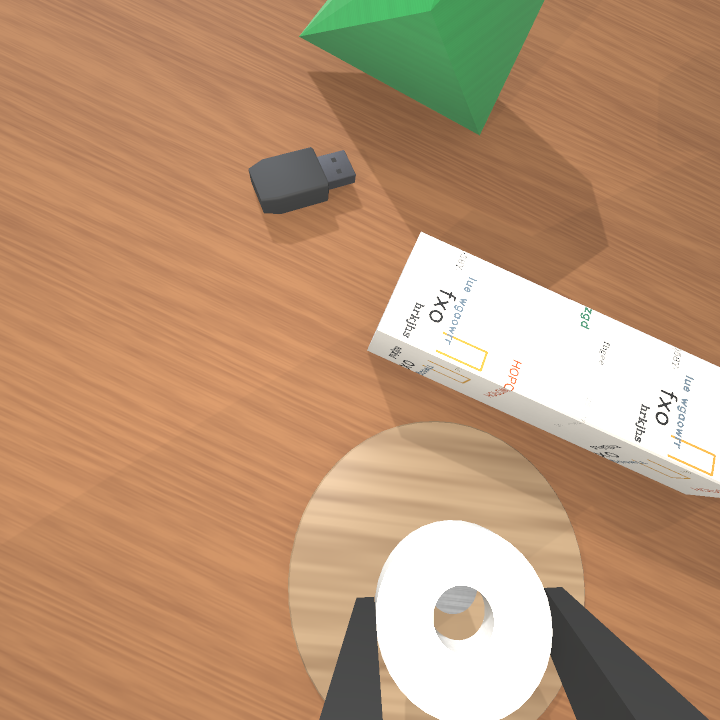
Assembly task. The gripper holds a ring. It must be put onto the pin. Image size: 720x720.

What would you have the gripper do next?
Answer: Tilt the ring's tail end 7.0 deg right, pivoting on its leading end. Shift the ring 4 mm toward the top of the picture. Then push it straight on.
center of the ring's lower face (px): [456, 607]
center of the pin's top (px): [452, 584]
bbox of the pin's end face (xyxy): [427, 556, 477, 614]
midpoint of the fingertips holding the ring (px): [457, 609]
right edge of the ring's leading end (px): [538, 607]
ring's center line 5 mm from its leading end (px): [461, 616]
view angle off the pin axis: 24.9 deg
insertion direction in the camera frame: [-0.12, 0.25, 0.96]
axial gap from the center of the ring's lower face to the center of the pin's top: 3 mm
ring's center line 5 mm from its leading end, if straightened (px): [464, 616]
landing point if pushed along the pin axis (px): [452, 603]
